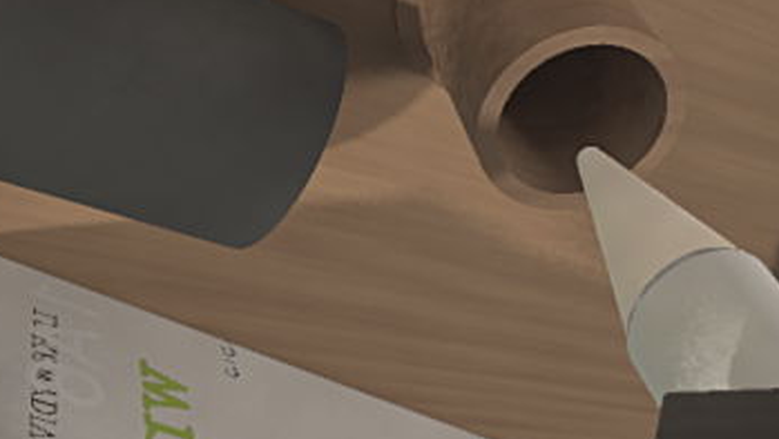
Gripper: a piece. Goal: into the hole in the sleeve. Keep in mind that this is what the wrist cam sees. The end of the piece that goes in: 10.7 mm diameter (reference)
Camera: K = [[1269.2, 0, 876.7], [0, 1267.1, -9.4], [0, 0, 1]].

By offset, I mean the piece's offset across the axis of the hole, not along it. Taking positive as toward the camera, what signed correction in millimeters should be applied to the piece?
+1 mm
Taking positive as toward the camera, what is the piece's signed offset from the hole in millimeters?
-1 mm
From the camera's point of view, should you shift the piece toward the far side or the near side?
The near side
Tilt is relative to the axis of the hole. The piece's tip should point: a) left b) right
b
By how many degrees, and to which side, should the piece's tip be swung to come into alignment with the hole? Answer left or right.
3.3 degrees, right
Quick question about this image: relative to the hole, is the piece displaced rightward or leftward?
It's displaced leftward.
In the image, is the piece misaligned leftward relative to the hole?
Yes
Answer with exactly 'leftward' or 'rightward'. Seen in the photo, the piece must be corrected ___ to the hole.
rightward
